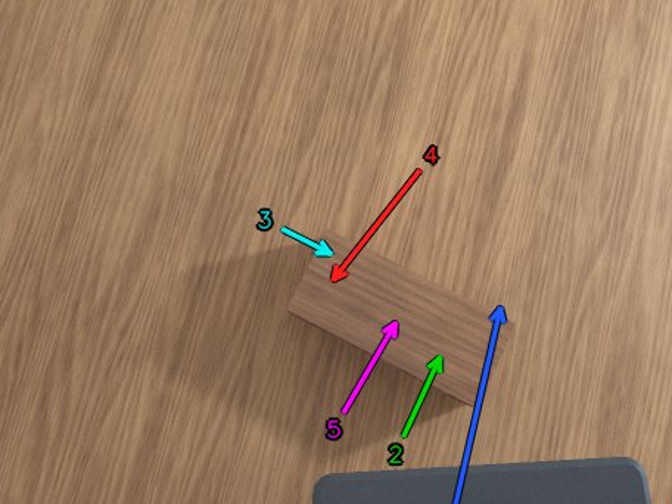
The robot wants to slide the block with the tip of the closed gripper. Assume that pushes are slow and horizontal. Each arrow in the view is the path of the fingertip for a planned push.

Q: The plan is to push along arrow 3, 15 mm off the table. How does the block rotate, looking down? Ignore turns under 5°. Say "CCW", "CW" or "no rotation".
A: no rotation
